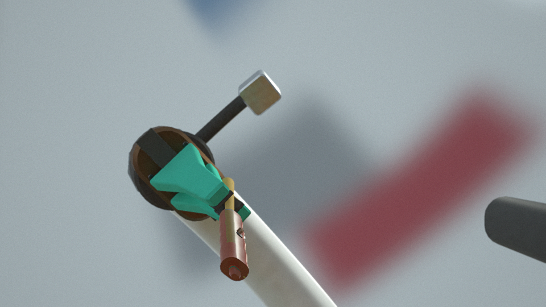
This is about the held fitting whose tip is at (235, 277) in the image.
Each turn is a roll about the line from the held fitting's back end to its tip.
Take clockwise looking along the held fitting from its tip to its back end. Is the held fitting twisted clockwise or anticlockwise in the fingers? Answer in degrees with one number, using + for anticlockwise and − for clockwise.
6
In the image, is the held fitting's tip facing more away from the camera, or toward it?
toward
